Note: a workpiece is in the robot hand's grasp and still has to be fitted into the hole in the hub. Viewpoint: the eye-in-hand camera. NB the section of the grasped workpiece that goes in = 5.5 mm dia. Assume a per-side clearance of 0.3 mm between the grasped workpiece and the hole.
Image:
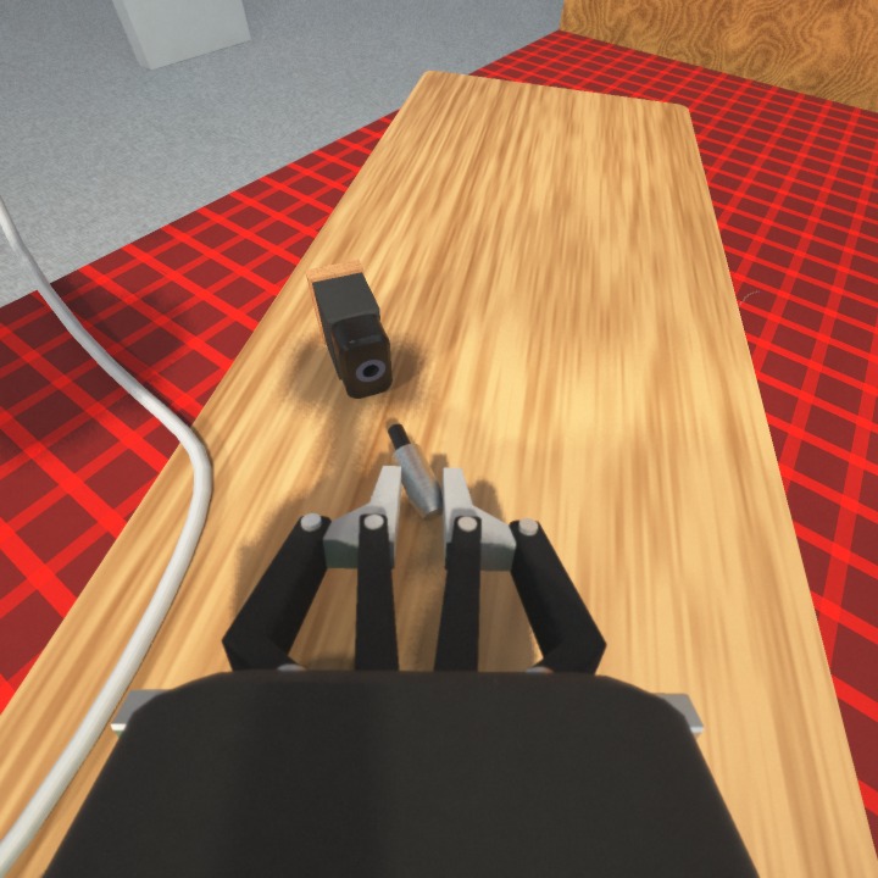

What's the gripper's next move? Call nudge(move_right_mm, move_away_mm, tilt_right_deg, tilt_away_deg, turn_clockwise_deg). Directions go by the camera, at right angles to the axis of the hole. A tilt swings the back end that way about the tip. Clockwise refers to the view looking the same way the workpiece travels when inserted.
nudge(0.1, -0.3, -1, 1, 0)
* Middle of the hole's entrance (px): (370, 371)
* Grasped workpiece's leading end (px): (394, 427)
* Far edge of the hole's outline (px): (373, 376)
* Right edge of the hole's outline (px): (378, 367)
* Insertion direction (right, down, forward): [-0.38, -0.78, 0.49]
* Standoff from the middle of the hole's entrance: 26.1 mm
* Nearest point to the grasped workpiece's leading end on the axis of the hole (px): (394, 427)
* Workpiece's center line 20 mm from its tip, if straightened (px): (415, 477)
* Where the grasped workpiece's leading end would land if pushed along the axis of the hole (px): (370, 371)
